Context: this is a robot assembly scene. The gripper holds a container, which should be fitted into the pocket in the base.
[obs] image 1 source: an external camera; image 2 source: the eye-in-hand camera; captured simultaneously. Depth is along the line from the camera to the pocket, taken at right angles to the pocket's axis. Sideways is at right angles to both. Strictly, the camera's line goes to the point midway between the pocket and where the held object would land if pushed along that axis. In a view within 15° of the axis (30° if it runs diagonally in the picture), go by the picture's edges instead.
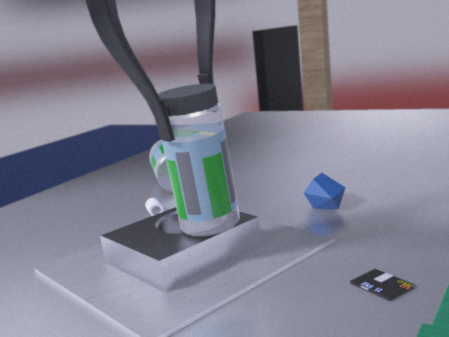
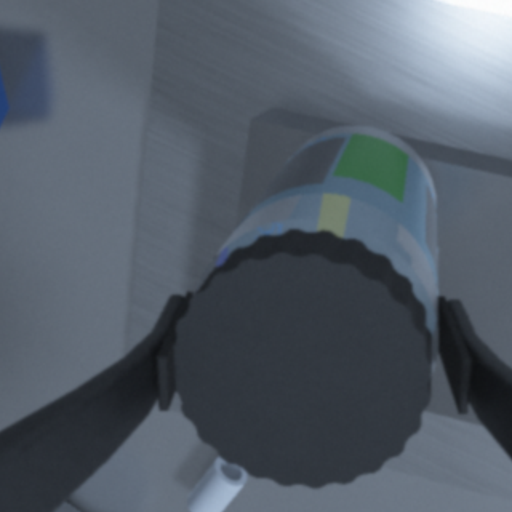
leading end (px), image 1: (210, 223)
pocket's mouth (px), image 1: (191, 219)
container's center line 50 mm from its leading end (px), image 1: (198, 161)
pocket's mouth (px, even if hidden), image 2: (338, 279)
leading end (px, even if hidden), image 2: (356, 203)
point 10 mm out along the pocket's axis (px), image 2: (331, 292)
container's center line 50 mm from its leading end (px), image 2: (336, 265)
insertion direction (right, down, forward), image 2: [0.18, -0.32, 0.93]
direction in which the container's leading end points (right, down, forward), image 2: [0.09, -0.34, 0.94]
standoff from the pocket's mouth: 2.3 mm
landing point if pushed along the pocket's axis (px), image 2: (357, 200)
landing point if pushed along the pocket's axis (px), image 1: (211, 226)
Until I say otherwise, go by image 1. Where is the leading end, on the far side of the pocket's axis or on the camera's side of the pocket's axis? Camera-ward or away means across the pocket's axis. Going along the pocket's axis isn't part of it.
camera's side
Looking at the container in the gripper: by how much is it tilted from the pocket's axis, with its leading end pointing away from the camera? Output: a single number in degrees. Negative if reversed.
3
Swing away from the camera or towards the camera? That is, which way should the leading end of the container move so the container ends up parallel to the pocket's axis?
towards
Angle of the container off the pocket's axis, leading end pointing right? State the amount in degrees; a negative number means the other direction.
4
